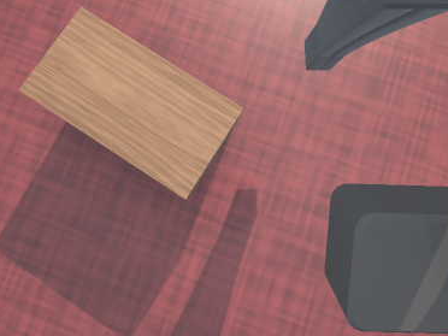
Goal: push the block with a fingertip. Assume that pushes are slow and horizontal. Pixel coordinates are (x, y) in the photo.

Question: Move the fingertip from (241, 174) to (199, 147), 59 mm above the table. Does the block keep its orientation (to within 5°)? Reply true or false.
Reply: true
